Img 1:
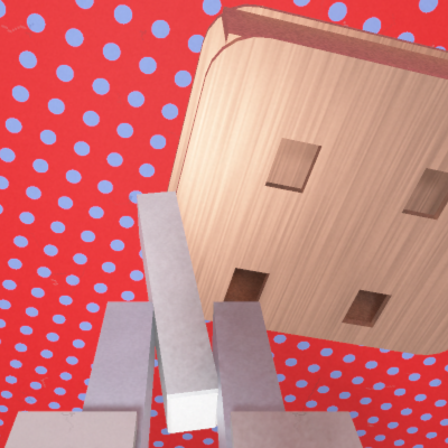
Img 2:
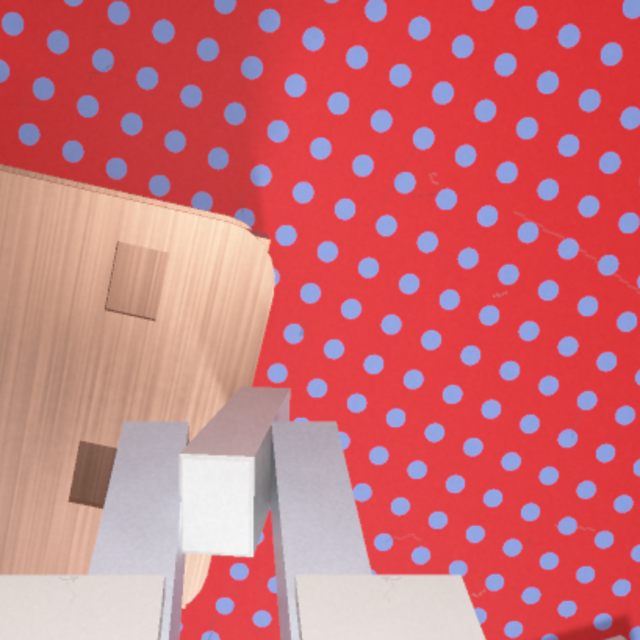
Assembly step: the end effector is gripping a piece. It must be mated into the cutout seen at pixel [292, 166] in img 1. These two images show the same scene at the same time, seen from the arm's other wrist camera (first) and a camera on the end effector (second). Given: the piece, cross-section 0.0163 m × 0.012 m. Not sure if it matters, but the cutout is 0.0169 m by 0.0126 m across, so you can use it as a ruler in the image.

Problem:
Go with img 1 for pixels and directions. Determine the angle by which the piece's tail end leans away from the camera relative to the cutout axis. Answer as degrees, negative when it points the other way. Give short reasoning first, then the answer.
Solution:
If it were straight, the piece would be seen about 34° from end-on
It's seen about 40° from end-on
Its tail end leans 40 - 34 = 6° away from the camera, so its tip points toward the camera
Final answer: 6

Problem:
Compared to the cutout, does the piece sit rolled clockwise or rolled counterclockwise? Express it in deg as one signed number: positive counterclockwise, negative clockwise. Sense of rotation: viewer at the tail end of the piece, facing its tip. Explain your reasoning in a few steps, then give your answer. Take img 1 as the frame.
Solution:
Across its tip, its midline runs from x=139, y=213 to x=172, y=210
Matched to the cutout, that would run from x=140, y=210 to x=172, y=213
So it's rolled about 13° counterclockwise
Final answer: 13

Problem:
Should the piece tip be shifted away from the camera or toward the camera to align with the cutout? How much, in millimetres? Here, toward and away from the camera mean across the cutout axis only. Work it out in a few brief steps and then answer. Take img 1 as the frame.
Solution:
Img 1: tip at x=156, y=211, cutout at x=292, y=166
Img 2: tip at x=265, y=419, cutout at x=98, y=476
Let g be the gap along the axis, d the offset away from img 1's camera, and s the offset to the right in img 1
s ≈ -43.7 mm
In img 1 it looks 0.7 mm out along the axis: 0.51 g + 0.84 d + 0.2 s = 0.7
In img 2 it looks -28.2 mm out along the axis: 0.38 g - 0.79 d + 0.48 s = -28.2
Solving: g = 1.9 mm, d = 10.1 mm
Final answer: toward, 10.1 mm

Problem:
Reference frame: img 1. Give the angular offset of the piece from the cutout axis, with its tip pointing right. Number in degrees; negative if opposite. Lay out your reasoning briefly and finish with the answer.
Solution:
Tip at x=156, y=211
50 mm back along its center line: x=178, y=333
If it were straight, that would be at x=149, y=320
The difference has a component of 26.2 px right
At about 3.86 px/mm, that's 26.2 / 3.86 = 6.8 mm
Its tail end leans asin(6.8 / 50) = 8° that way, so its tip points left
Final answer: -8
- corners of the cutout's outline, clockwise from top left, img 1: x=282, y=137, x=322, y=146, x=302, y=193, x=264, y=185
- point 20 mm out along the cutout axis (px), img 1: x=302, y=201
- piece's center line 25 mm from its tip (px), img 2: x=253, y=441
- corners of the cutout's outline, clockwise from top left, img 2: x=79, y=440, x=129, y=450, x=116, y=511, x=68, y=501
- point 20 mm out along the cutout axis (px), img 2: x=84, y=507
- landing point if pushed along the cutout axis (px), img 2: x=265, y=417
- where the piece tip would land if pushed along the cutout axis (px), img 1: x=156, y=208

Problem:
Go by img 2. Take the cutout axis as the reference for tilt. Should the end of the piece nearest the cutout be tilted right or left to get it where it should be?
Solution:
left

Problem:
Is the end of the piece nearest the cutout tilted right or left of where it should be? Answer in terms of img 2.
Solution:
right
